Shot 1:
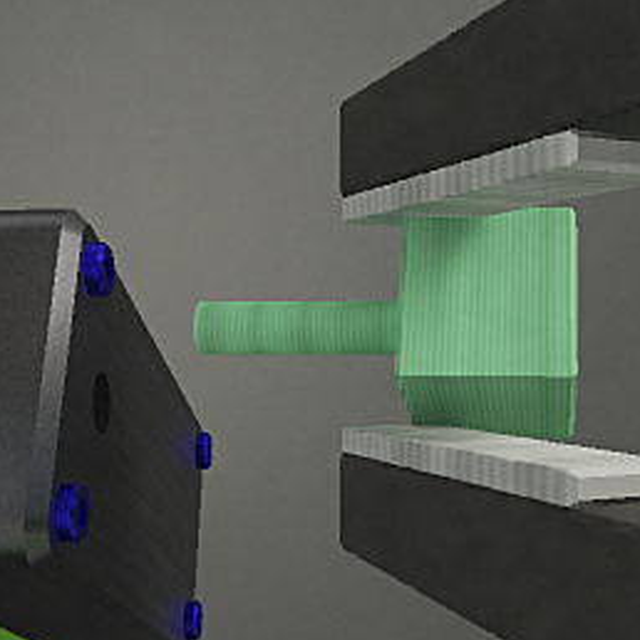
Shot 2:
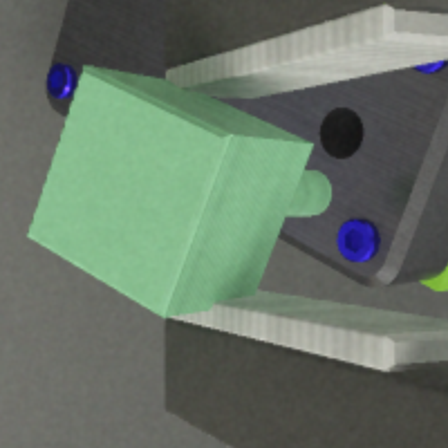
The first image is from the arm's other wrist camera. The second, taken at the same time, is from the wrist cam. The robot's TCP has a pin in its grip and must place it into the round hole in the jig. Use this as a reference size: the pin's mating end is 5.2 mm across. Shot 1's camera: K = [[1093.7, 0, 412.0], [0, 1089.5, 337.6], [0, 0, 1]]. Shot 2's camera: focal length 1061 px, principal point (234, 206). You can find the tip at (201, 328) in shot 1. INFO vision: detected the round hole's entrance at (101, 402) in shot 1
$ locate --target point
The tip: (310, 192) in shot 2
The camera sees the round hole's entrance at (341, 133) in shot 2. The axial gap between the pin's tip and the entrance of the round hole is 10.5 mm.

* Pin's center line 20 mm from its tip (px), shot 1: (406, 327)
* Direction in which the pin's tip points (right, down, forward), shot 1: [-0.99, 0.00, 0.13]
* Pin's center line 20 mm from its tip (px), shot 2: (218, 190)
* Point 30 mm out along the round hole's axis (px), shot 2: (178, 122)
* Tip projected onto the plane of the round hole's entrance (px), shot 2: (360, 192)
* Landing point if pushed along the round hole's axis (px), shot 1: (93, 329)

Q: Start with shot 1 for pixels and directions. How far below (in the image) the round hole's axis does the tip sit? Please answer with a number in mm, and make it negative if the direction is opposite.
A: -7

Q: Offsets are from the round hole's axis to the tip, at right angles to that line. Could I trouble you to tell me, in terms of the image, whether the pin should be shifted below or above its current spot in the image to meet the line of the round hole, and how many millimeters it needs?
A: Below, 7 mm

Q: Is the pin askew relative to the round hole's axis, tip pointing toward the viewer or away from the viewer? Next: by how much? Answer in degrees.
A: Away, 7.6°

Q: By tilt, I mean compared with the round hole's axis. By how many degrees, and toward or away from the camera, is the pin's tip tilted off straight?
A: 7.6 degrees, away from the camera.

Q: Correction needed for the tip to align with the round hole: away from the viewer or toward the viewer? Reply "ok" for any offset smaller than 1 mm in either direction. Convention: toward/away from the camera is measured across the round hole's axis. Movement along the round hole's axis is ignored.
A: Away

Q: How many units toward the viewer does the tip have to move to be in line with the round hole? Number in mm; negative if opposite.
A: -3
